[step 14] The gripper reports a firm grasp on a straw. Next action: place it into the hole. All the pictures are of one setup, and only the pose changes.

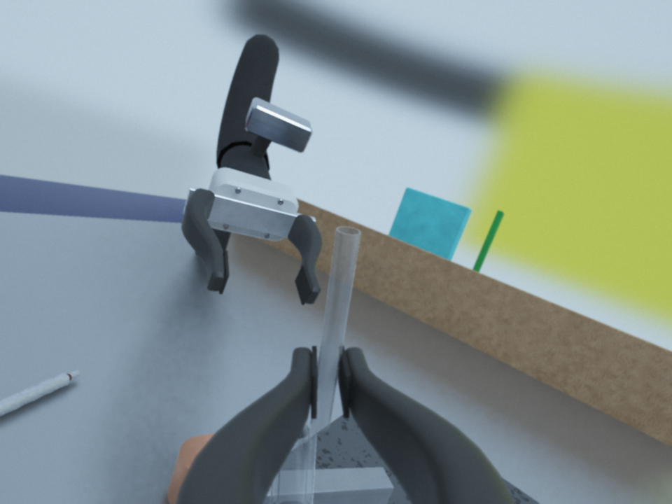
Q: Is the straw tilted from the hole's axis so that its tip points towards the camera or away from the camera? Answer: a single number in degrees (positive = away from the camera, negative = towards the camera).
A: 15
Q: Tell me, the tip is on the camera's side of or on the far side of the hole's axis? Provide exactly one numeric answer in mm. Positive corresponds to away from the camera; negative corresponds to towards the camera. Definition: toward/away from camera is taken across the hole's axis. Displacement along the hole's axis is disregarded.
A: 3.2
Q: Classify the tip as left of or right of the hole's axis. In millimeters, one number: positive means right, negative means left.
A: 9.4
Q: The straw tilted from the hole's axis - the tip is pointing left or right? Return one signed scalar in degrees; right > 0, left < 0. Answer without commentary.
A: -3
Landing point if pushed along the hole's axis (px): [319, 425]

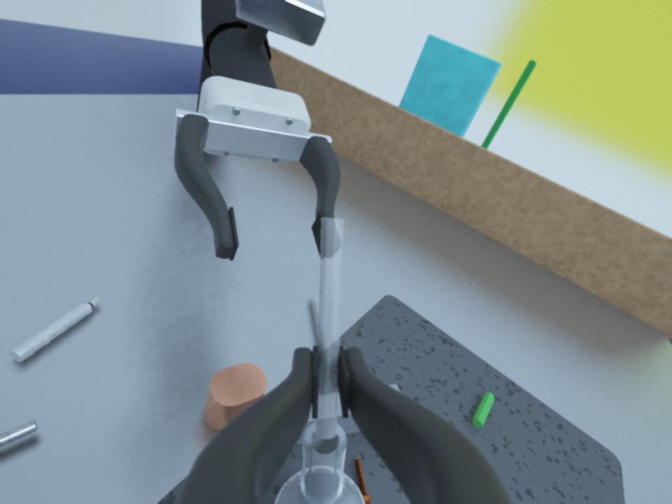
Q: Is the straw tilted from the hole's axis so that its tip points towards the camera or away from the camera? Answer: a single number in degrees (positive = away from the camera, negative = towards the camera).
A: -23
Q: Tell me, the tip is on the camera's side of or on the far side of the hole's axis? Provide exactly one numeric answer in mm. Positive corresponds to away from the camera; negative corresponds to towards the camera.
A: 0.0
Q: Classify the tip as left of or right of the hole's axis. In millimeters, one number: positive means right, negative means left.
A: 0.2
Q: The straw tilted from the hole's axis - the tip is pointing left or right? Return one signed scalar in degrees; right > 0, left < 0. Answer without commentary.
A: 2
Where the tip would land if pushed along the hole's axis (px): [325, 439]

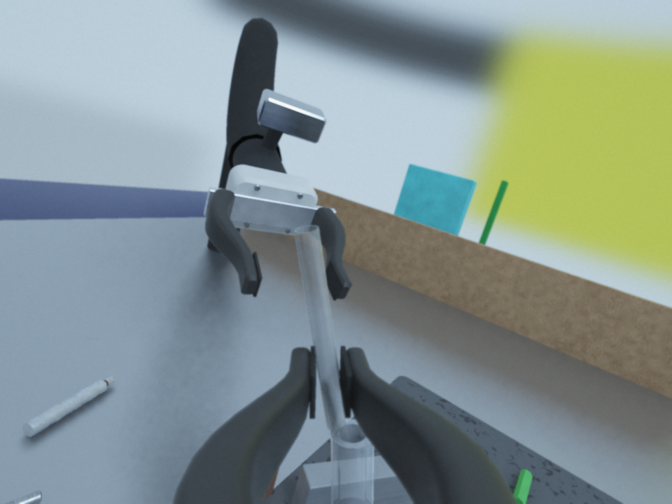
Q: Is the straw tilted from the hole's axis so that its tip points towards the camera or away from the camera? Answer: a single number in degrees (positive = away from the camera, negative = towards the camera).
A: 11
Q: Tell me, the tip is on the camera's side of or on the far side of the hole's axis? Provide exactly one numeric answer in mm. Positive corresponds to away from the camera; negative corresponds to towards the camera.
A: 2.5
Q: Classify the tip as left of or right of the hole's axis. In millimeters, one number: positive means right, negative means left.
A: -6.1
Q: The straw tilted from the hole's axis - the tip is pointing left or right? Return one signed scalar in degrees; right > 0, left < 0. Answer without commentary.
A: 6
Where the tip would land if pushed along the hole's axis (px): [336, 428]

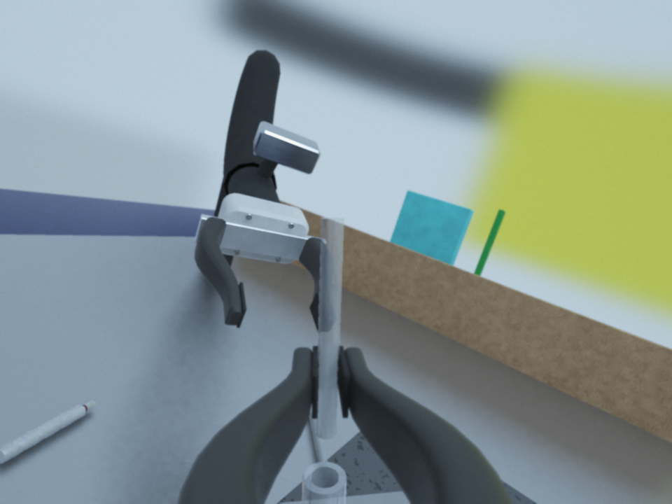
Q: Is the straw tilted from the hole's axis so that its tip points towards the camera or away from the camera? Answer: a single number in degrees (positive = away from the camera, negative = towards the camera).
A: 0
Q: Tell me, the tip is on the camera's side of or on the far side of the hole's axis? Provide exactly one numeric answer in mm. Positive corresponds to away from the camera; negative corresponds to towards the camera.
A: 0.0
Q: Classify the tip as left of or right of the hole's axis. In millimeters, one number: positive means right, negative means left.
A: 0.0
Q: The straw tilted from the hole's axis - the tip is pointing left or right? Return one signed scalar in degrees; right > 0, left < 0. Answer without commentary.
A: 0
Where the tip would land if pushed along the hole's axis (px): [324, 477]

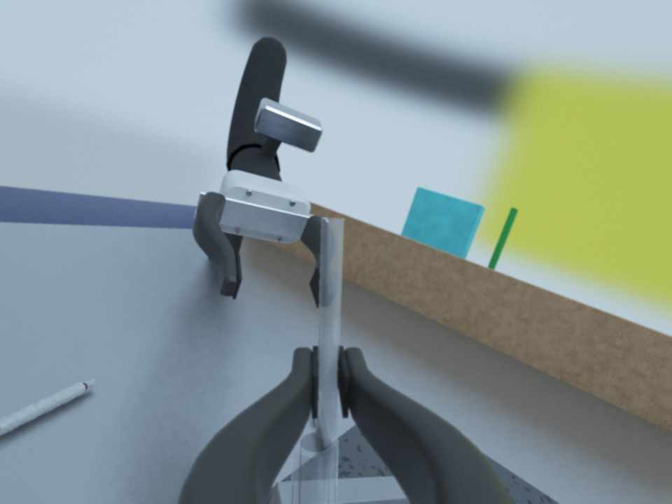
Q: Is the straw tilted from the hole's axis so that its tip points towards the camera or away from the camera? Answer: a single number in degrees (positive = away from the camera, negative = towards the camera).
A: 0
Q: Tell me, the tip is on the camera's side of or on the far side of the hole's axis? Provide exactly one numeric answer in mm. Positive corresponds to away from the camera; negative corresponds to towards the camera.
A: 5.2
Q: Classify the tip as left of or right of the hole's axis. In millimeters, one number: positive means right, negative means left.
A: 3.7
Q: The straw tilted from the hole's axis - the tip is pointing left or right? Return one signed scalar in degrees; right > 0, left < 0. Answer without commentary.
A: 0
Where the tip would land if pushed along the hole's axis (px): [326, 433]

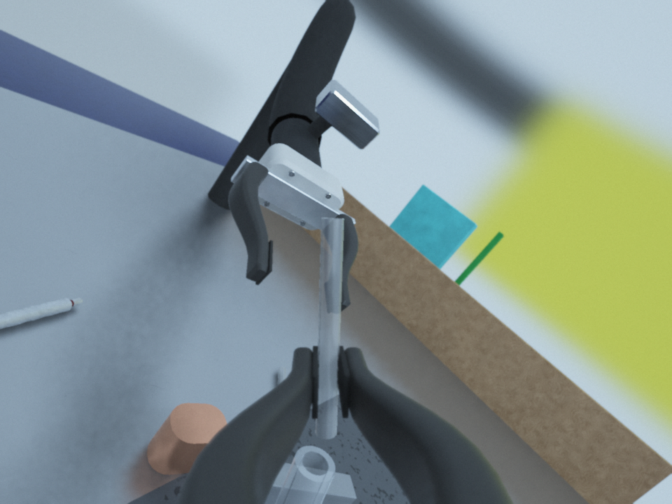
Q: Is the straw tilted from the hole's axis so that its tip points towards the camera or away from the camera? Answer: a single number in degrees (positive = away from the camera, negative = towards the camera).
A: -1
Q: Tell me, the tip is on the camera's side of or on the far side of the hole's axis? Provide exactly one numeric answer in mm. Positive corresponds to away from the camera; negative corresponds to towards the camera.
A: -1.5
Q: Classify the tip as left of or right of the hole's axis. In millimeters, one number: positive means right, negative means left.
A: -0.8
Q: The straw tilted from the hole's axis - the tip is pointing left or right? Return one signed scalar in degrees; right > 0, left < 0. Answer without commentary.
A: 20
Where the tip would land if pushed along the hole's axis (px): [312, 464]

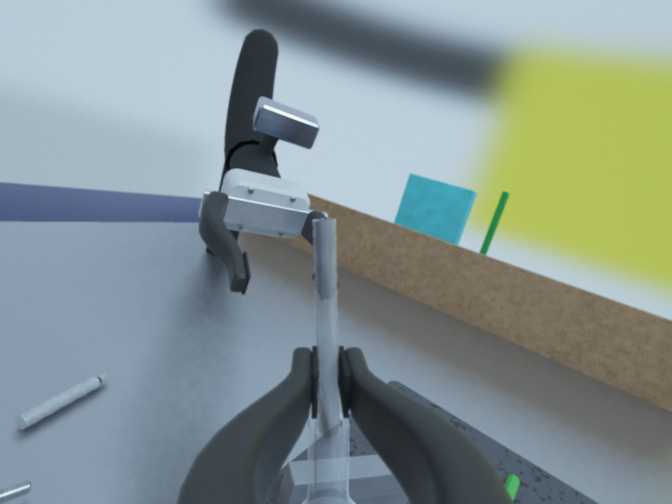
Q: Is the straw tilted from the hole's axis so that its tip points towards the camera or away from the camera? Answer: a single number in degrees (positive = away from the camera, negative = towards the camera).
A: 2
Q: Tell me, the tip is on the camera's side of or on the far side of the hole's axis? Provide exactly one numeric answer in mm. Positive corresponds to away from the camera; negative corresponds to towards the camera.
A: -7.2
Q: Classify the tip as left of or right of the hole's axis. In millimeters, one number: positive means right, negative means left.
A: 0.3
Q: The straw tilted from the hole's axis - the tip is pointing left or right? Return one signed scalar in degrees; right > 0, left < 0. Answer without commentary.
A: 2
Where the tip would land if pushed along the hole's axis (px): [329, 434]

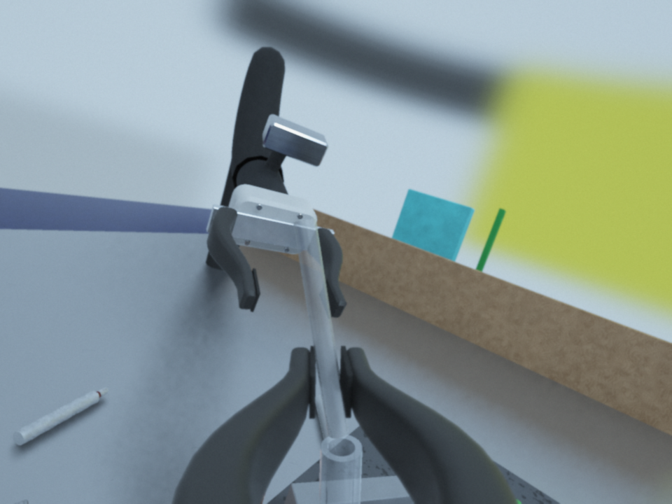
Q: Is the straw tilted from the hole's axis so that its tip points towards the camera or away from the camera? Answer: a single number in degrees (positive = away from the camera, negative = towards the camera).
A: 1
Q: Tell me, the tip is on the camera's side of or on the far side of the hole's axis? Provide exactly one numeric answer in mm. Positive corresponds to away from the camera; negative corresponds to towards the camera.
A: -6.7
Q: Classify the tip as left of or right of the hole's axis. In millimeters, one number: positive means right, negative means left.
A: -1.6
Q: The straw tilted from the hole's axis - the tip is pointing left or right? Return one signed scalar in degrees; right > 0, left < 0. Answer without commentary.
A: 10
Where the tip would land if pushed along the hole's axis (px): [336, 458]
